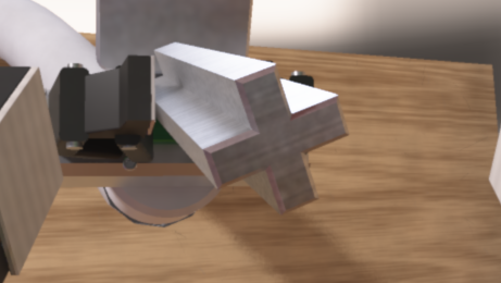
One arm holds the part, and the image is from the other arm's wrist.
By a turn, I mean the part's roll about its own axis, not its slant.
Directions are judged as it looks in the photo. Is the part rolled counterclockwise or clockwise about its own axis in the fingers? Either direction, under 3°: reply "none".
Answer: counterclockwise
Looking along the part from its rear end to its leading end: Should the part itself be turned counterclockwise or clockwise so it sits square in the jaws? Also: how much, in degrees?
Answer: counterclockwise, 21.9°
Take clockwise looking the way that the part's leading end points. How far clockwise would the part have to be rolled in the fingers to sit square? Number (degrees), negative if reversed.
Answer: -21.9
